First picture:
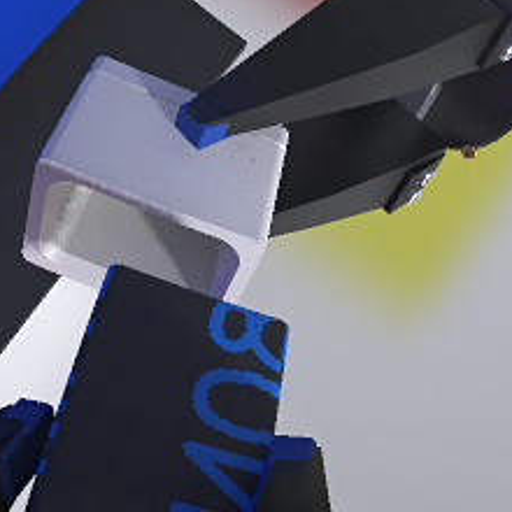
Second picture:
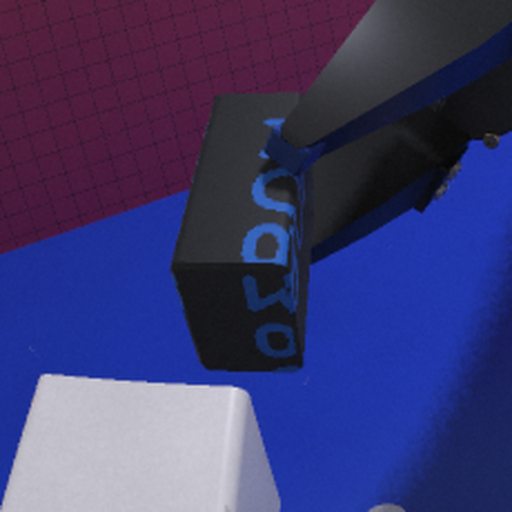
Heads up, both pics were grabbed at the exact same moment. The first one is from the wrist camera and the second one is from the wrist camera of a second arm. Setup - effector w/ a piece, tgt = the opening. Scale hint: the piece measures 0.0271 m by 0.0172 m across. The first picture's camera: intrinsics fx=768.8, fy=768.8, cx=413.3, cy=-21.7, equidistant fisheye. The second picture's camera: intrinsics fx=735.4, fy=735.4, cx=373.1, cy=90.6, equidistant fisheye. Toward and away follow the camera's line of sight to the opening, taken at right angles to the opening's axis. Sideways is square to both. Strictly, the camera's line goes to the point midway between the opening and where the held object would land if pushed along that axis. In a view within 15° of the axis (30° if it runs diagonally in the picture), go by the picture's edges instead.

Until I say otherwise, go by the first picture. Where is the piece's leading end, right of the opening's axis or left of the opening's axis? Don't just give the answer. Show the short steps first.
Tip at (189, 320), opening at (134, 254)
Gap along the axis ≈ 16.4 mm
Pushed straight in, it lands at (210, 240)
Its miss has a component of 68.4 px right
Scale that way ≈ 6.02 px/mm
Offset = 68.4 / 6.02 = 11.4 mm
Final answer: Right
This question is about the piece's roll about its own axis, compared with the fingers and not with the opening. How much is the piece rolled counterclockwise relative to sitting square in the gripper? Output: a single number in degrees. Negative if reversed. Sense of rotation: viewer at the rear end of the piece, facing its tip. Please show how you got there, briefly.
Across its tip, its midline runs from (107, 290) to (270, 347)
Square in the fingers, that would run from (109, 311) to (274, 328)
So it's rolled about 24° clockwise
Final answer: -24
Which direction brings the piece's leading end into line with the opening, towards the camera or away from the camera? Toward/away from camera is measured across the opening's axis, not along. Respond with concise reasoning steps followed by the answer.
The first picture: tip at (189, 320), opening at (134, 254)
The second picture: tip at (240, 325), opening at (169, 450)
Let g be the gap along the axis, d the offset away from the first picture's camera, and s the offset to the right in the first picture
s ≈ 11.4 mm
In the first picture it looks 6.6 mm out along the axis: 0.8 g + 0.6 d - 0.03 s = 6.6
In the second picture it looks 7.0 mm across the axis (right is positive): -0.96 d - 0.26 s = 7.0
Solving: g = 16.5 mm, d = -10.4 mm
Final answer: Away
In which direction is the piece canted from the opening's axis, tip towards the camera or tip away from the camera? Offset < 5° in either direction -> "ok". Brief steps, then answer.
Tip at (189, 320)
20 mm back along its center line: (160, 436)
If it were straight, that would be at (160, 436)
The difference has a component of 0.0 px towards the camera
At about 2.99 px/mm, that's 0.0 / 2.99 = 0.0 mm
Its rear end leans asin(0.0 / 20) = 0° that way
Final answer: ok
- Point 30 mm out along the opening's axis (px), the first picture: (84, 401)
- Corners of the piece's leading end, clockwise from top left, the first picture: (115, 261), (287, 321), (255, 370), (99, 316)
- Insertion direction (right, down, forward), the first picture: [0.01, -0.48, 0.88]
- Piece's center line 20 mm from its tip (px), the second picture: (253, 231)
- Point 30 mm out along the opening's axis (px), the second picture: (197, 300)
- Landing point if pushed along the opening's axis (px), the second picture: (227, 419)
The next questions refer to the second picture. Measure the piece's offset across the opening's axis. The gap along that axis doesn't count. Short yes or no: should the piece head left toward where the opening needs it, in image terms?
Yes
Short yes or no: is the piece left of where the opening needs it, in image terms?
No
